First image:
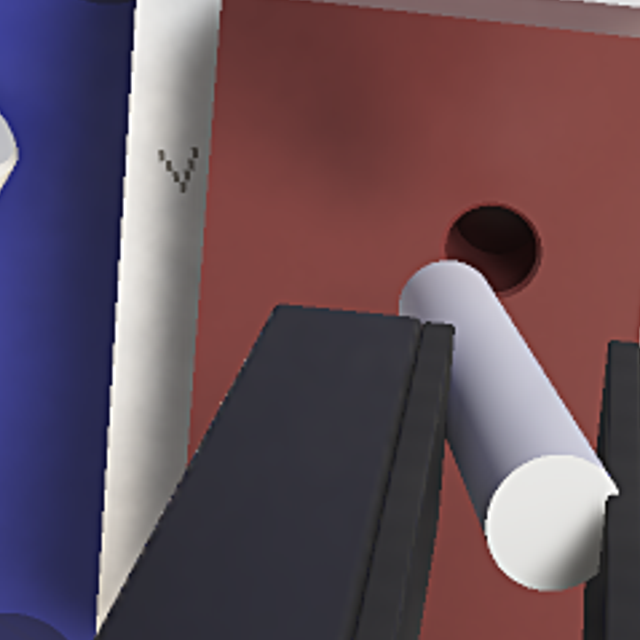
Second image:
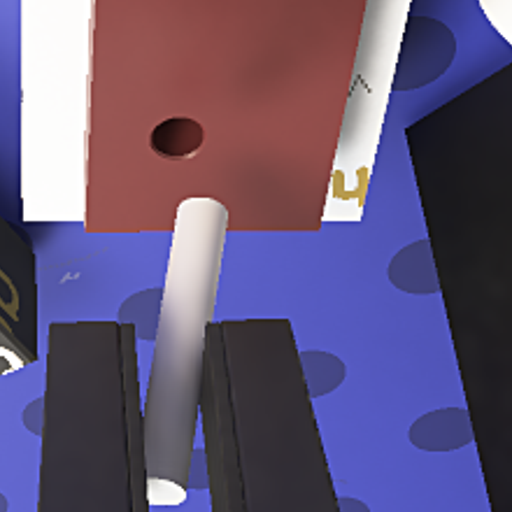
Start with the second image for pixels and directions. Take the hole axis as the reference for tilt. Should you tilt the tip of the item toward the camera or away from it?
away

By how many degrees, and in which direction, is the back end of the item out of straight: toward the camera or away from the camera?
7°, away from the camera

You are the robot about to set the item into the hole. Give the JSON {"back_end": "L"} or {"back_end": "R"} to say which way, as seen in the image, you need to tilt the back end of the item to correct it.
{"back_end": "R"}

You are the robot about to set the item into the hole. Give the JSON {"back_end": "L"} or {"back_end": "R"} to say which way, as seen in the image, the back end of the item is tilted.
{"back_end": "L"}

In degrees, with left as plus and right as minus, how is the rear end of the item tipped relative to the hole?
+12°

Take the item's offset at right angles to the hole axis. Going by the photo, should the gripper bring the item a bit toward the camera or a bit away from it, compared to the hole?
A bit toward the camera, 0.6 mm.

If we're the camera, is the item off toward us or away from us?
away from us

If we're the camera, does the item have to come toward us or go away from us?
toward us

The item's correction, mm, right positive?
-1.7 mm

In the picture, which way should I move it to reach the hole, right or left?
left

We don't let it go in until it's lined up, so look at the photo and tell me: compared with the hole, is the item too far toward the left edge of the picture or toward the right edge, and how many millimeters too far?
Toward the right edge, 1.7 mm
